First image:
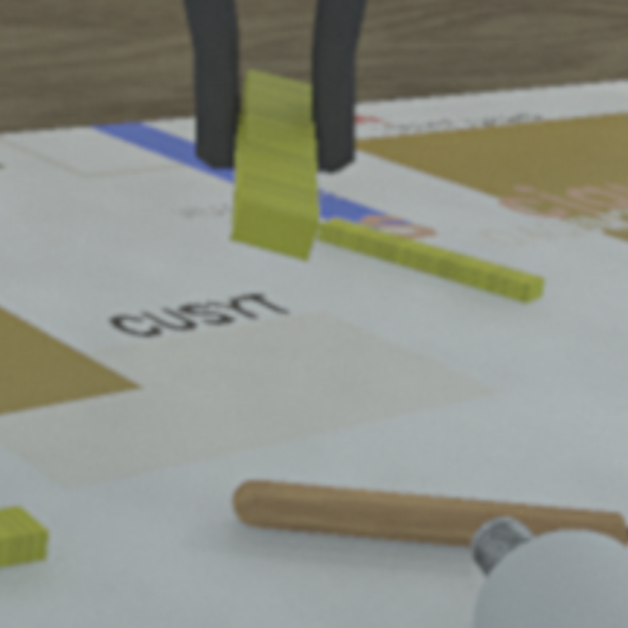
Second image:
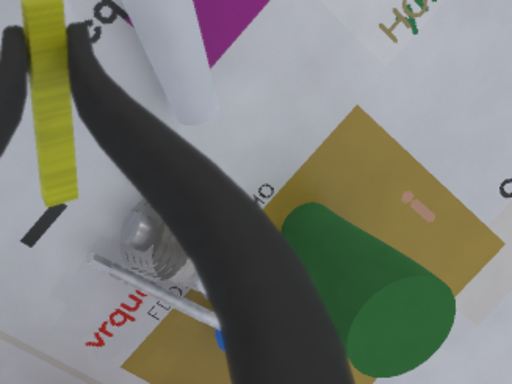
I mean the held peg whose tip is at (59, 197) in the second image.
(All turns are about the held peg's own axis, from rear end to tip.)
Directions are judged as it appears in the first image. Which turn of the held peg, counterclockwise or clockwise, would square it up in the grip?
counterclockwise
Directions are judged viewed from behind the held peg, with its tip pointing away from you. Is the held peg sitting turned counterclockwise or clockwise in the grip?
counterclockwise
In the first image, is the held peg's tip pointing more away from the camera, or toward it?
toward
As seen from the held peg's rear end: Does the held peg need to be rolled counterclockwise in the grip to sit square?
no
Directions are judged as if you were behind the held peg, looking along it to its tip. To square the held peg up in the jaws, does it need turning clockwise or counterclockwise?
clockwise
